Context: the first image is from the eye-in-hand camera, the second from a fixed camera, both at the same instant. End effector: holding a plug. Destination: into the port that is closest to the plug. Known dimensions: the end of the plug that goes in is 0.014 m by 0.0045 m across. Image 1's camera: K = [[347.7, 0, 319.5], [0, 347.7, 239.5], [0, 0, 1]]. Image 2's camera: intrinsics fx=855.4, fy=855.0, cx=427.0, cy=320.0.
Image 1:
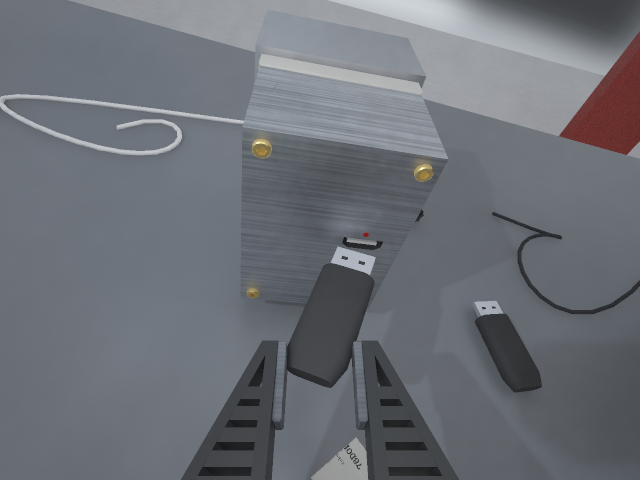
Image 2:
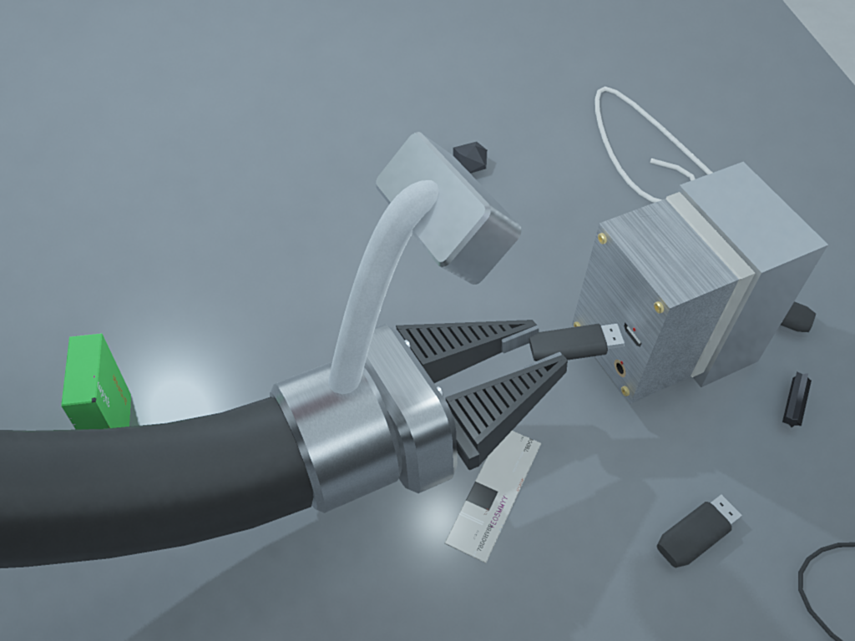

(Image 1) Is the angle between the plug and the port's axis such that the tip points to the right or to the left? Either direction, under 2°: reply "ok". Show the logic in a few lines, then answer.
Tip at (356, 255)
30 mm back along its center line: (328, 328)
If it were straight, that would be at (363, 331)
The difference has a component of 34.6 px to the left
At about 3.28 px/mm, that's 34.6 / 3.28 = 10.5 mm
Its back end leans asin(10.5 / 30) = 20° that way, so its tip points to the right
So: Right
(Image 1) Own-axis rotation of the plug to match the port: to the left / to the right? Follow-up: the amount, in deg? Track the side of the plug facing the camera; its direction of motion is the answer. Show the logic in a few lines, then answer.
Across its tip, its midline runs from (337, 249) to (375, 260)
Matched to the port, that would run from (338, 247) to (374, 262)
So it's rolled about 10° to the left
So: Right, 10°
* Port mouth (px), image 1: (361, 244)
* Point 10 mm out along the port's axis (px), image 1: (364, 265)
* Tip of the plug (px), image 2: (620, 336)
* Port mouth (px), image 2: (632, 335)
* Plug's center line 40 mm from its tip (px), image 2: (542, 347)
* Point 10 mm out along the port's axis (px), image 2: (615, 342)
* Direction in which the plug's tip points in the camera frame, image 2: [0.99, -0.14, 0.01]
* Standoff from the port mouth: 5.2 mm
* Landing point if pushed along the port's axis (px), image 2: (629, 332)
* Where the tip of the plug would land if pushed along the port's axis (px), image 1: (355, 244)
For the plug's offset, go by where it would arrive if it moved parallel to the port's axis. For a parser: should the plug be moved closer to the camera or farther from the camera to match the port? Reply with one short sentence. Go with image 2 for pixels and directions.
It should be moved closer to the camera.
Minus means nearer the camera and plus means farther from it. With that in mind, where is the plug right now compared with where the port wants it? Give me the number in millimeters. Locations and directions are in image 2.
+1.5 mm
